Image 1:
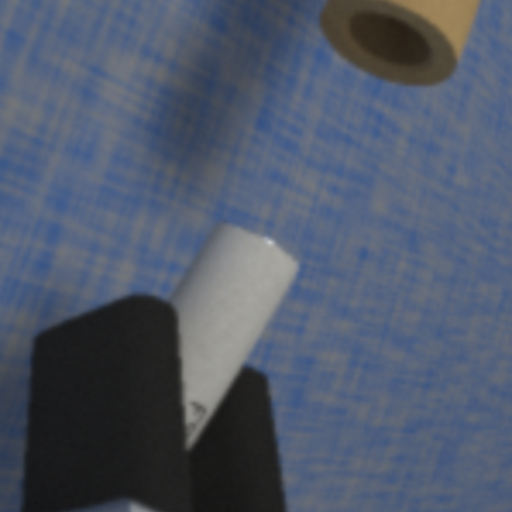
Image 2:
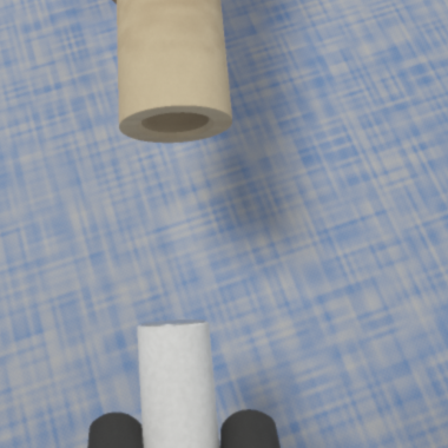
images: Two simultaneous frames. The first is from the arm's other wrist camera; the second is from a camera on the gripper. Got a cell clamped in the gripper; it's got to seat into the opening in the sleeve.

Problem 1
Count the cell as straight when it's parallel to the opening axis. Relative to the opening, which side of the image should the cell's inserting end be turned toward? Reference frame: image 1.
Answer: Left

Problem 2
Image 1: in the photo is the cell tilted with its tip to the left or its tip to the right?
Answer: right

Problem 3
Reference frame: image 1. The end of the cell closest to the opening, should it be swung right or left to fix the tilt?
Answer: It should be swung left.

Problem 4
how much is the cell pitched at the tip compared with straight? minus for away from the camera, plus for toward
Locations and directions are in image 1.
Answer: +3.4°

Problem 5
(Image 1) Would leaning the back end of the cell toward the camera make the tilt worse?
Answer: No

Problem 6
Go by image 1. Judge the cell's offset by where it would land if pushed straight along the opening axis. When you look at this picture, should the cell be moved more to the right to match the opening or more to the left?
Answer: right

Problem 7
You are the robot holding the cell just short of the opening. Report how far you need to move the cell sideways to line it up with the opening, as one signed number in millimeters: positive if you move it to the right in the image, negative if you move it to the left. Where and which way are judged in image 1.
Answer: +3.2 mm

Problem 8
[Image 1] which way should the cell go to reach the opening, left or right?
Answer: right
